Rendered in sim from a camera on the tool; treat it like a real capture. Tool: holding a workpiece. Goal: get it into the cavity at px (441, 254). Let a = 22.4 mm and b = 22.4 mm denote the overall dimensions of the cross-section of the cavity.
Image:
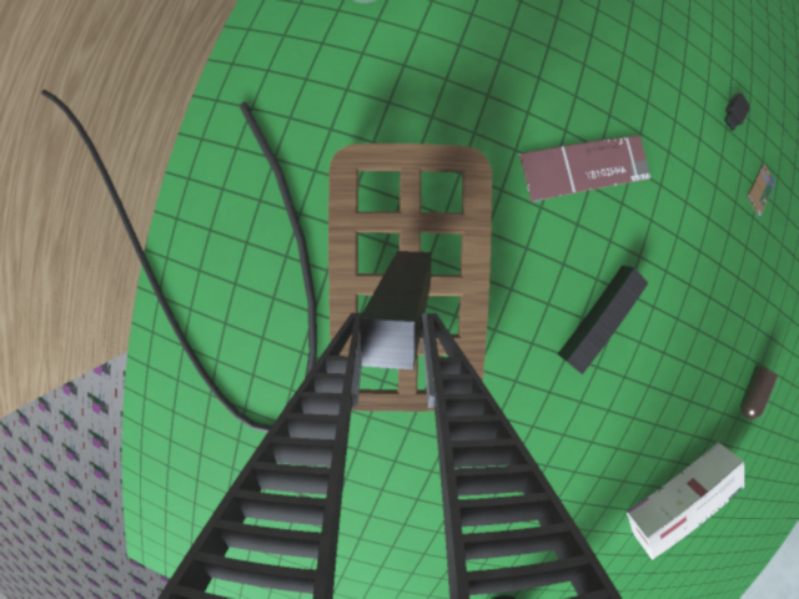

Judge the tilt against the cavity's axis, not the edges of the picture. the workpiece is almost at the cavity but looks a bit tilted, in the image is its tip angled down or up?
its tip is angled up.

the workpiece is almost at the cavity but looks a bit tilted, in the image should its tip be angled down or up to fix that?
its tip should be angled down.

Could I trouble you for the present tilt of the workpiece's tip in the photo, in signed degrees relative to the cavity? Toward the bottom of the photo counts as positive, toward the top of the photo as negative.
-13°

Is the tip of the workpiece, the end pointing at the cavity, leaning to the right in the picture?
Yes

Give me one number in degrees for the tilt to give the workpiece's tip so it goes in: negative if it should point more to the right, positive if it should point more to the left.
+9°

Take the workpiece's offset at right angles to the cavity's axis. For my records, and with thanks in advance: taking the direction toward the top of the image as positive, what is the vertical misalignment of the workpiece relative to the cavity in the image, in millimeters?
-6.0 mm

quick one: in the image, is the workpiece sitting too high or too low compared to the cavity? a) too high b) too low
b

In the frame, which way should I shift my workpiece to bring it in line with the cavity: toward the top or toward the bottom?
top

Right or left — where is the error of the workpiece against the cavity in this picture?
Left

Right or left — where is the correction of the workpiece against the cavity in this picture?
Right

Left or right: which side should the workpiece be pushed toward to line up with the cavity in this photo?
right
